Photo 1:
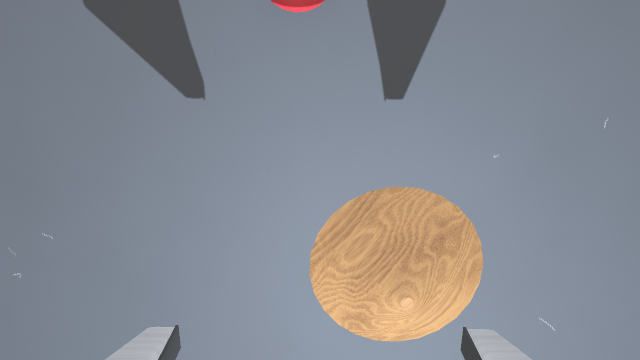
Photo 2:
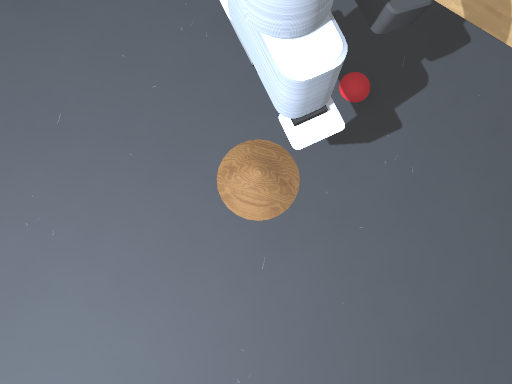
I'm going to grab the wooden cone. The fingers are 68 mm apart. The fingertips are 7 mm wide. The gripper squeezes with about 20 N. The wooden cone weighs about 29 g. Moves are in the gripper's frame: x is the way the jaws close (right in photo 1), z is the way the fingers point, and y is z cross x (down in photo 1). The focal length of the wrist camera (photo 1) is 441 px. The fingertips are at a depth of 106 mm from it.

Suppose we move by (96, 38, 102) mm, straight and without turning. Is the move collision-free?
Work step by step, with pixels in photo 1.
Path of the gripper's tip: (320, 337) to (519, 270)
Height above the table: 89 mm to -13 mm
After 93 mm, a finger hits the wooden cone at (389, 291).
Answer: No.

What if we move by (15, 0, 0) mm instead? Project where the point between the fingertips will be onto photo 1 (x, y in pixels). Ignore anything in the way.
(384, 337)

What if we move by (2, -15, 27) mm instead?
(329, 234)
